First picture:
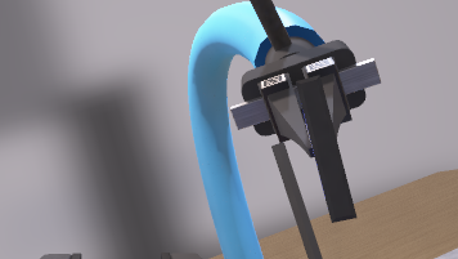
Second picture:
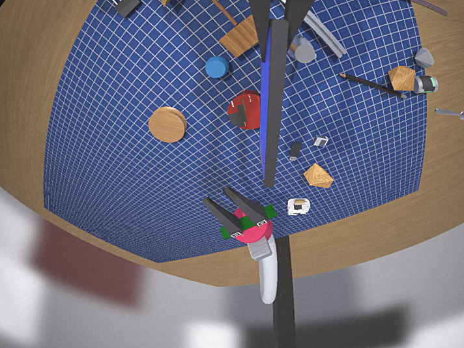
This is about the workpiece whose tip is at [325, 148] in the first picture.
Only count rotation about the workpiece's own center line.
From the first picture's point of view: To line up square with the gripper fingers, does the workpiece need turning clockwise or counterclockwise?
Counterclockwise

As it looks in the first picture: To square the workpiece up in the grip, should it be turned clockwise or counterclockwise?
Counterclockwise

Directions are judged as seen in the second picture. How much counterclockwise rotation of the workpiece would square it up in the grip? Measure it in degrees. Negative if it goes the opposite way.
-4
